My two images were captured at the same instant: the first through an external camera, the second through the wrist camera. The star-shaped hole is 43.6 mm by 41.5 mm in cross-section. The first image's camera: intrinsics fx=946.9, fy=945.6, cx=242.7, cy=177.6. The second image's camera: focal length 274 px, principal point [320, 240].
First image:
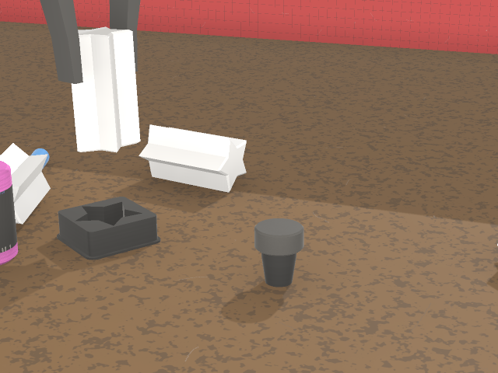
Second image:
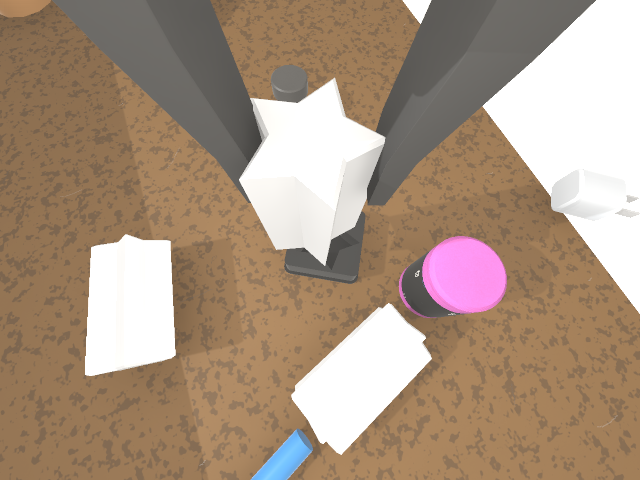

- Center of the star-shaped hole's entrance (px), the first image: [107, 213]
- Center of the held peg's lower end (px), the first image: [106, 145]
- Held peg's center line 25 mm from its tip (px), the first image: [102, 107]
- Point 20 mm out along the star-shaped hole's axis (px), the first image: [105, 183]
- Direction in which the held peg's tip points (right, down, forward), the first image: [0.04, 0.95, 0.30]
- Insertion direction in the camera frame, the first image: [0.01, 0.95, 0.32]
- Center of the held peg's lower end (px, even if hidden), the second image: [312, 226]
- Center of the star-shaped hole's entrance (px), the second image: [326, 237]
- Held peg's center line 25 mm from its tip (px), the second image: [311, 207]
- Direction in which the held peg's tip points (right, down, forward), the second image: [-0.02, 0.29, 0.96]
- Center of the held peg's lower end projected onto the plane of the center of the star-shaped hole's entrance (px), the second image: [312, 249]
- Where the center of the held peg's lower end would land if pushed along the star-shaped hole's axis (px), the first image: [109, 206]
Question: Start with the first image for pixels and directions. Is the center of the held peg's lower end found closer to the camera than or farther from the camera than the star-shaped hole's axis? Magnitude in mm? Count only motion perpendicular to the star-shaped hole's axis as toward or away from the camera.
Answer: 12.6 mm farther
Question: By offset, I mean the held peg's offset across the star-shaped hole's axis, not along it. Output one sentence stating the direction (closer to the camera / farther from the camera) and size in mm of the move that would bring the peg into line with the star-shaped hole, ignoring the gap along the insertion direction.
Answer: Move it 12.6 mm closer to the camera.
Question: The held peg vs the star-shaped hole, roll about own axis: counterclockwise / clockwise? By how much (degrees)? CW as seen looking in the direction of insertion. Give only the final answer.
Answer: 9° counterclockwise
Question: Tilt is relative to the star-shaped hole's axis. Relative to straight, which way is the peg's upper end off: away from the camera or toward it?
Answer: Its upper end is off away from the camera.
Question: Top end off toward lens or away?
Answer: away
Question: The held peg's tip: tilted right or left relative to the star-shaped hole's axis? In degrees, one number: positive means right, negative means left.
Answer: +2
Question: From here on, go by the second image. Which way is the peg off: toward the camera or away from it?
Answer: Toward the camera, 9.4 mm.
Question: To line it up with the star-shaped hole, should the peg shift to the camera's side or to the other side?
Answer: the other side
